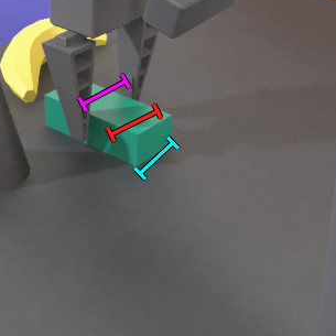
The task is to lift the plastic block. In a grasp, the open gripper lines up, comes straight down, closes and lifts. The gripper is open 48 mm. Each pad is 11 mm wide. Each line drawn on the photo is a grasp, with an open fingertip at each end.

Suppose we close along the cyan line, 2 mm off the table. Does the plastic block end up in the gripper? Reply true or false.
false
